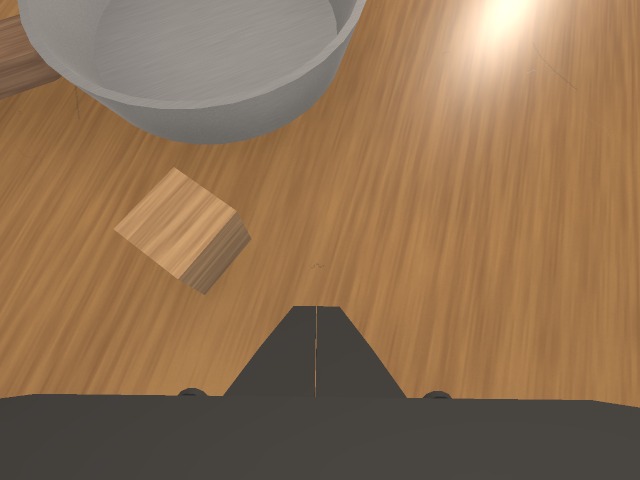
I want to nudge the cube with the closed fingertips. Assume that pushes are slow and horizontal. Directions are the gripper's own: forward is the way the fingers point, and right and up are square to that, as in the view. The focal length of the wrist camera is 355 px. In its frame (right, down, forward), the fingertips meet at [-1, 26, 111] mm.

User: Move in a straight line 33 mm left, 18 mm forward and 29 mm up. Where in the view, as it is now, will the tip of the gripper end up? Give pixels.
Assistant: [220, 222]

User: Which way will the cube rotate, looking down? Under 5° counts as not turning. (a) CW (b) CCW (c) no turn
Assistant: b
